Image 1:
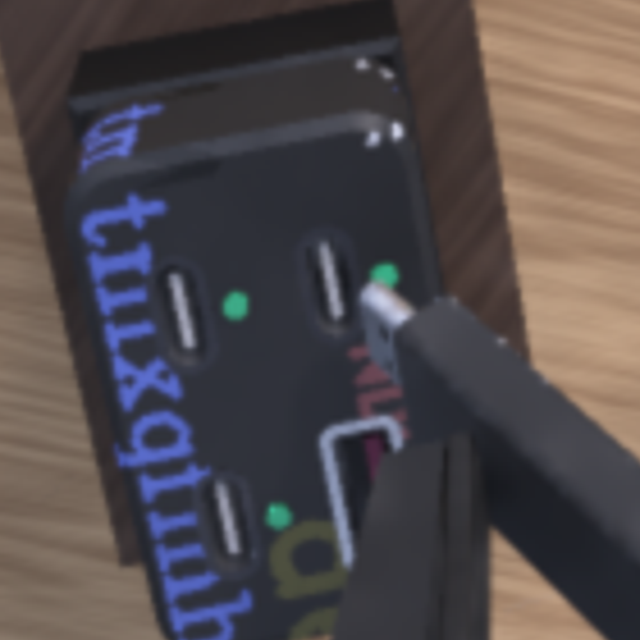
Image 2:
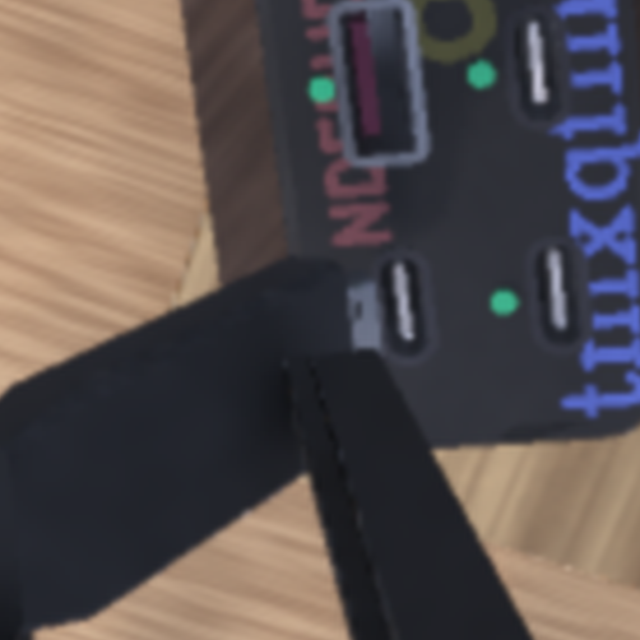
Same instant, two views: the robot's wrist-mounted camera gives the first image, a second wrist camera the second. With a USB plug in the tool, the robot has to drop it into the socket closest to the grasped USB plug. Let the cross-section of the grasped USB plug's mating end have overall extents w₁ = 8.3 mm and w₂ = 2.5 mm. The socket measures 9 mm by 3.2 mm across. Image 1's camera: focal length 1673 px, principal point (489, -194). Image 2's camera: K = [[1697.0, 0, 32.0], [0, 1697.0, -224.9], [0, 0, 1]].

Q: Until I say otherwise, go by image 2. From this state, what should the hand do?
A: Tilt the USB plug's back end 30° right and 18° farther from the camera, pivoting on its leading end. Turn it 3° clockwise, as seen from its back end. Shift the USB plug 3.1 mm right and 1.6 mm farther from the camera. Then push it straight in.
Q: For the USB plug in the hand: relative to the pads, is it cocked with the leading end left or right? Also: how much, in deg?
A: 36° right
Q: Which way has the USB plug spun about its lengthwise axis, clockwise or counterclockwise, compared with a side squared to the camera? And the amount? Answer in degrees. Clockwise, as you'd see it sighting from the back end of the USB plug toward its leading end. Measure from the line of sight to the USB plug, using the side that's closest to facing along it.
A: 29° clockwise
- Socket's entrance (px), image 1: (331, 285)
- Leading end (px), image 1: (375, 319)
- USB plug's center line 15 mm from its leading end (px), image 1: (494, 430)
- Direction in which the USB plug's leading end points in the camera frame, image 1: [-0.63, -0.33, 0.70]
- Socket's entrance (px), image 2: (404, 307)
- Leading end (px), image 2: (366, 321)
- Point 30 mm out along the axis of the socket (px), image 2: (450, 559)
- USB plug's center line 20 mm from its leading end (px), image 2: (231, 397)
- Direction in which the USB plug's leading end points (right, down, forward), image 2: [0.62, -0.01, 0.78]
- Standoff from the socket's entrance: 4.1 mm
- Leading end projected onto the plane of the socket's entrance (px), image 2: (362, 294)
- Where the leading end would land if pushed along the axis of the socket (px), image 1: (372, 293)
